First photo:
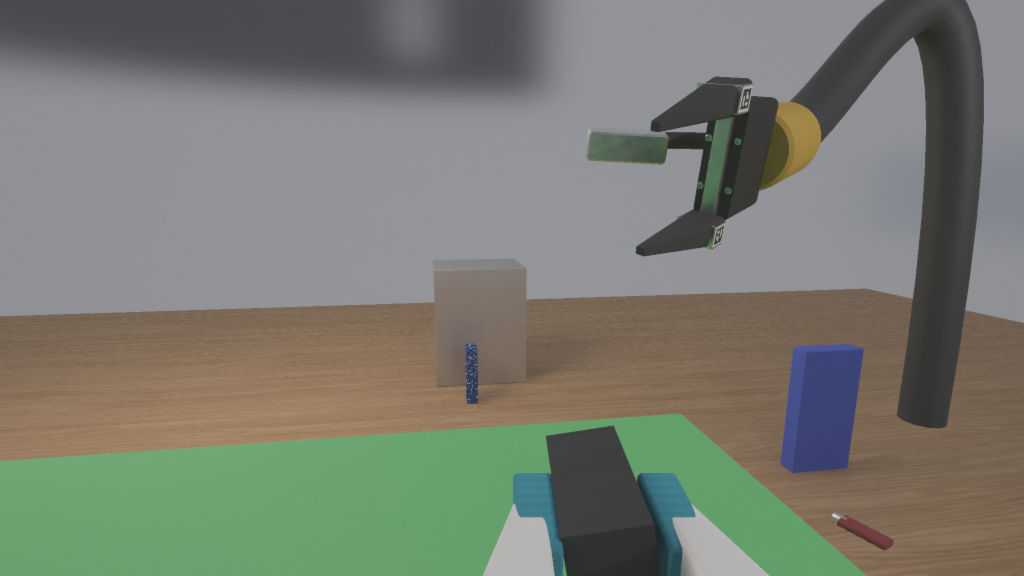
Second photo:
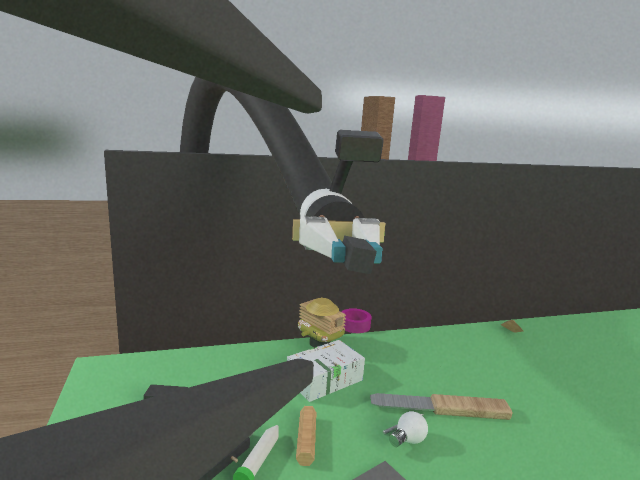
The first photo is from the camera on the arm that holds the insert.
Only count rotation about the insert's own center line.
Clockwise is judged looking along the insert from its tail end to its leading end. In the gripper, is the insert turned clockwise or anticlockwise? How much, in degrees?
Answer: anticlockwise, 9.7°

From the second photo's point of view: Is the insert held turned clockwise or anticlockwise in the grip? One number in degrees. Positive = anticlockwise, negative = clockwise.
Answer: -9.7

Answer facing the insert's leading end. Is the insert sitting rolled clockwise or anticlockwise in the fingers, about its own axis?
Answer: clockwise
